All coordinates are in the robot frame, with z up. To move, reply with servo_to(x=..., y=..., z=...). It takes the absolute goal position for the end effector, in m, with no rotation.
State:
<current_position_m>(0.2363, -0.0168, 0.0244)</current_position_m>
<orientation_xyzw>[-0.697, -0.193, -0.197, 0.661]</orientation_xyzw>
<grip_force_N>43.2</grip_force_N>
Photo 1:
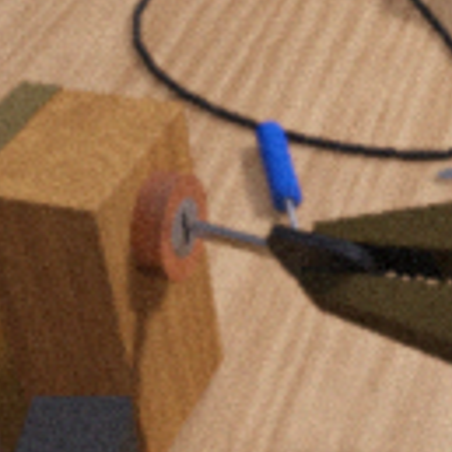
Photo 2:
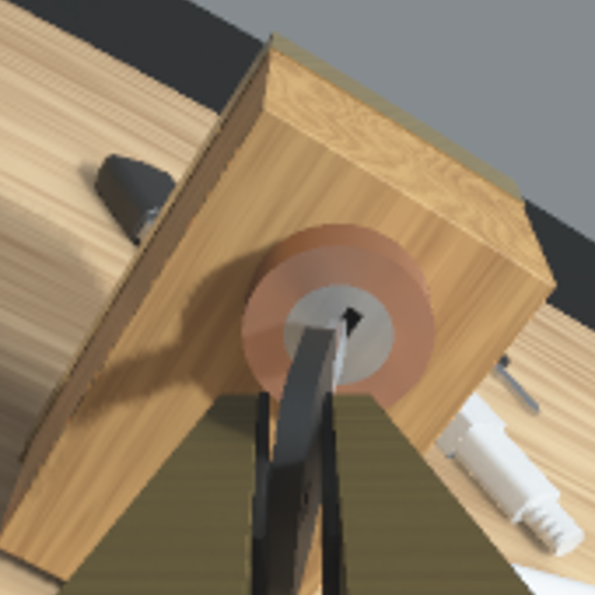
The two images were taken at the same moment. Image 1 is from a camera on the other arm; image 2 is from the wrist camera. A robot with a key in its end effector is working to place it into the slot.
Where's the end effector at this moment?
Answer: (0.2363, -0.0168, 0.0244)
